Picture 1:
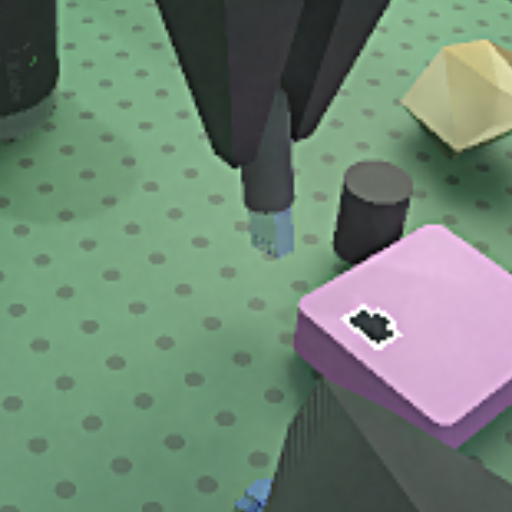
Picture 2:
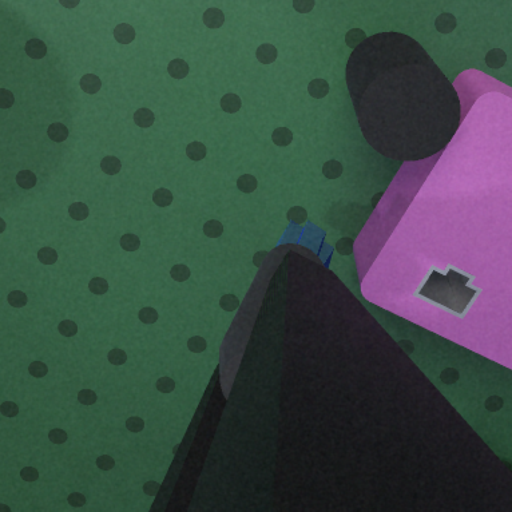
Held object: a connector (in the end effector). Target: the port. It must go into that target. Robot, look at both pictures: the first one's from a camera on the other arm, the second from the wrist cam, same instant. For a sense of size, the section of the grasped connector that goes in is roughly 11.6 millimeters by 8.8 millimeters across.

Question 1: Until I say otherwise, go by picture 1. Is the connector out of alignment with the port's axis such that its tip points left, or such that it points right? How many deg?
10.5 degrees right
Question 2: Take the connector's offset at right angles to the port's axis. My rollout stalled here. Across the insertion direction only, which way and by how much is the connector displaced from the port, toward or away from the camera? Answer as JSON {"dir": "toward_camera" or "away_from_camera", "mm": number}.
{"dir": "away_from_camera", "mm": 21}
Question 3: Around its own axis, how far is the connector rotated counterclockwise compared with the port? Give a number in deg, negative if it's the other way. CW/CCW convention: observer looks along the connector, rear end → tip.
-0.8
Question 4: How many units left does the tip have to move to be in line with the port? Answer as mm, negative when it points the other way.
-31
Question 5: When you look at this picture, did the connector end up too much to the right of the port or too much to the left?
left
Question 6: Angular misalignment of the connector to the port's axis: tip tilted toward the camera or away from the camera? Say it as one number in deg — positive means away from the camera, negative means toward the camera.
-10.3
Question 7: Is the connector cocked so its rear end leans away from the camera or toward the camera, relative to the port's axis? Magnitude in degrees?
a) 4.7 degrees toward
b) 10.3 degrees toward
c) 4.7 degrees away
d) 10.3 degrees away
d
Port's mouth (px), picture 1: (370, 326)
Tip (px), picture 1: (272, 248)
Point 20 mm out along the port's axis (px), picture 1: (383, 274)
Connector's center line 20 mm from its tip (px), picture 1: (268, 186)
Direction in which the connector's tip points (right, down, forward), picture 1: [0.08, 0.91, 0.39]
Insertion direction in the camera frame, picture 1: [-0.06, 0.81, 0.58]
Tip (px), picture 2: (305, 244)
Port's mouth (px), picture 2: (447, 292)
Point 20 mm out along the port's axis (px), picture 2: (471, 353)
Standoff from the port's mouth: 3 mm
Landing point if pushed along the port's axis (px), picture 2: (305, 236)
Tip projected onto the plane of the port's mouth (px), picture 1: (271, 256)
